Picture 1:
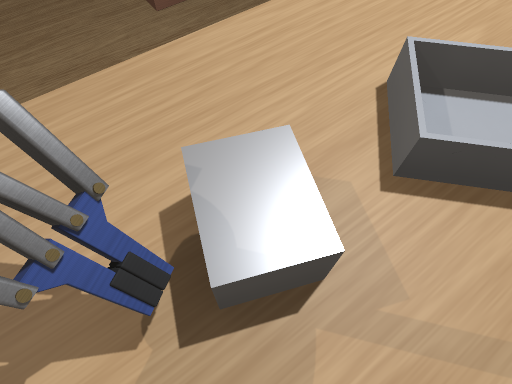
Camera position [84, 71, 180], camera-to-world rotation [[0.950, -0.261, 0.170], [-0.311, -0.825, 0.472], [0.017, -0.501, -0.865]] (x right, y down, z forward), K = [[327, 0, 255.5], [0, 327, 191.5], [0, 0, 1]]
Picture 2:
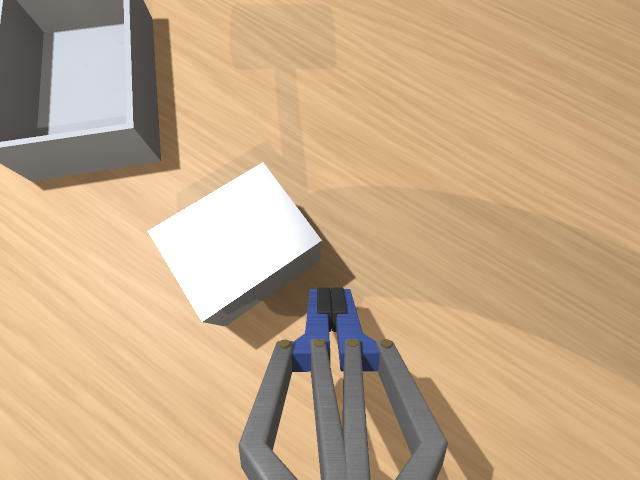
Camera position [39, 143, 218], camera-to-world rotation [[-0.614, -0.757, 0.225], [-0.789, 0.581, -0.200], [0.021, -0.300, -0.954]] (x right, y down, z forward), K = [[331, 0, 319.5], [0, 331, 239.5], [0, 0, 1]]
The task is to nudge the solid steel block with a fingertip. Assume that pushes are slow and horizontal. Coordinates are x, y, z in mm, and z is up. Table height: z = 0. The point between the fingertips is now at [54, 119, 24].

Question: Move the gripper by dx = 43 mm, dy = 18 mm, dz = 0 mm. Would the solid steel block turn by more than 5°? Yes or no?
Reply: No
